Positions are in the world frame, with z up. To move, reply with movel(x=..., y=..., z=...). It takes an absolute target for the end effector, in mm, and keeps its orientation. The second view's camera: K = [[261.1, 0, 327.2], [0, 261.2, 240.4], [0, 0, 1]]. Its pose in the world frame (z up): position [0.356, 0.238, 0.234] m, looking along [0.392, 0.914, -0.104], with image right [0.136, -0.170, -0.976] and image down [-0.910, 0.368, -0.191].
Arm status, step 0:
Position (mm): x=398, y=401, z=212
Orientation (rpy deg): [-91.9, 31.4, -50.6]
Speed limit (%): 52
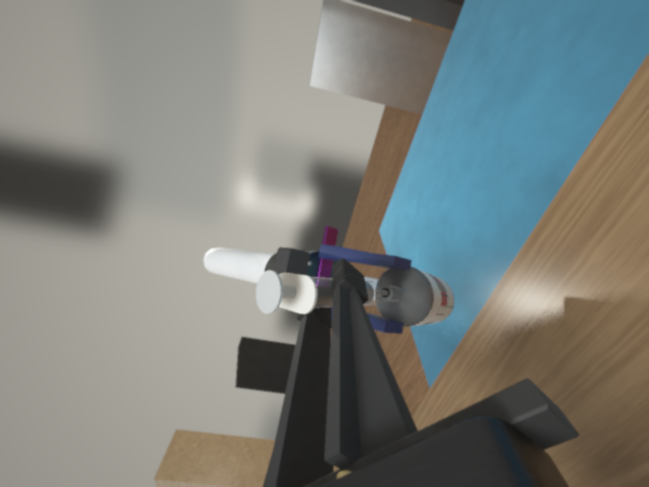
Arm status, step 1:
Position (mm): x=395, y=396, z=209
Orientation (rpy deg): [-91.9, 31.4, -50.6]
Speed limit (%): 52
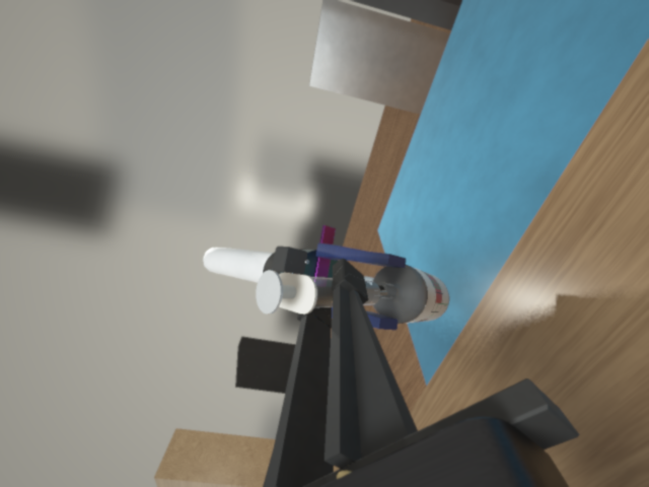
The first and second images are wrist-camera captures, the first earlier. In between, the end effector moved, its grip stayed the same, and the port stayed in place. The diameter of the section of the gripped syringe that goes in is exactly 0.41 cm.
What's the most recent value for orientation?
[-91.9, 31.4, -50.6]
